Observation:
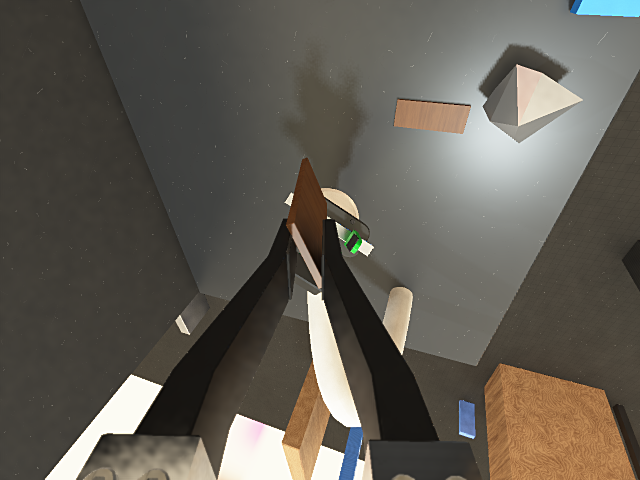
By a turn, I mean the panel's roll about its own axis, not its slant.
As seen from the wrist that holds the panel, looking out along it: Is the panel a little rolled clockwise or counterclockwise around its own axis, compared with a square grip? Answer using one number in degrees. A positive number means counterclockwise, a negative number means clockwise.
22
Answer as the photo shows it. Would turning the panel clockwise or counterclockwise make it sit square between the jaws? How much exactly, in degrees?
clockwise, 22 degrees
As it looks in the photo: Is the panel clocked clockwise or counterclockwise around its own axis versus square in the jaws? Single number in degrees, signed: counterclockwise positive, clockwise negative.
22
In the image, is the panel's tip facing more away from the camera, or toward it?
away
